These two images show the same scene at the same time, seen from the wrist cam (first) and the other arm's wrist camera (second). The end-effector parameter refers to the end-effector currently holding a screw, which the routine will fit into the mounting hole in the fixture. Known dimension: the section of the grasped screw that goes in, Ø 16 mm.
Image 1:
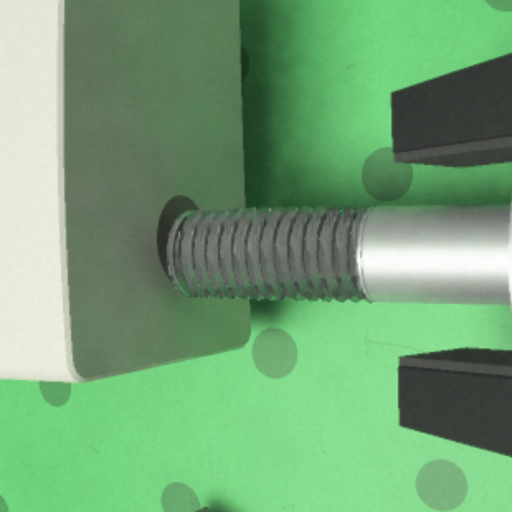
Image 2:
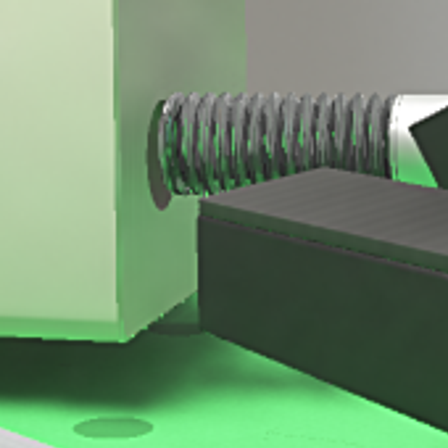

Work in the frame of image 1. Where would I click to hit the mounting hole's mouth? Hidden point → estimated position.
[183, 241]

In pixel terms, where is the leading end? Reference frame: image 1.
[189, 253]

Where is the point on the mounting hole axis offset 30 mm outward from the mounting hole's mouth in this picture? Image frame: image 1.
[335, 231]

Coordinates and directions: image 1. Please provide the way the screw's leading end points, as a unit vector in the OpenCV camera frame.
[-0.94, -0.01, 0.35]

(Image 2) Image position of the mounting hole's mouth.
[162, 154]

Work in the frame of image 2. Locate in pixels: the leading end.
[173, 143]

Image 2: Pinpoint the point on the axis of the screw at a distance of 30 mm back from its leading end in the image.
[366, 147]

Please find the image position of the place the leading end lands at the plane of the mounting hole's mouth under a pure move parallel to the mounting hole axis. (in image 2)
[158, 143]

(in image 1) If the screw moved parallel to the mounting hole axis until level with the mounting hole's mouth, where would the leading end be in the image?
[177, 254]

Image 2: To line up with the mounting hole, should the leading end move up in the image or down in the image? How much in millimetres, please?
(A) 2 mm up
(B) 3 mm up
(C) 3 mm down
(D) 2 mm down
D

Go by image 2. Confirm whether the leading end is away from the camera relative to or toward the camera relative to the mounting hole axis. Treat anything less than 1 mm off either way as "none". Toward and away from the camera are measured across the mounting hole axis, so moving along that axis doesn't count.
toward

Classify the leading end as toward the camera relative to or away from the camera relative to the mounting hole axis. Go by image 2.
toward

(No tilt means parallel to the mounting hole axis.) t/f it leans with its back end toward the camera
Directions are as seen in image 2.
true

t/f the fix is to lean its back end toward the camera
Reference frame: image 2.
false

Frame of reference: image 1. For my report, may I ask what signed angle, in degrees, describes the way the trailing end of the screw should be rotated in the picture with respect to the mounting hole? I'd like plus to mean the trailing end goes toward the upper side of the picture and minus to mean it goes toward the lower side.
+2.8°

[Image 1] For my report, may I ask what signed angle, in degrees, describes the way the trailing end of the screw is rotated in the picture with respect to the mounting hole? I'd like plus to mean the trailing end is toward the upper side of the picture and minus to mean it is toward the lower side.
-2.8°

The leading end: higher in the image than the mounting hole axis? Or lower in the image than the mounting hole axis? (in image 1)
lower

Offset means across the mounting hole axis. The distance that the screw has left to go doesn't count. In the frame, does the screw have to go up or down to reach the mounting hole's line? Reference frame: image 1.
It has to go up in the frame.
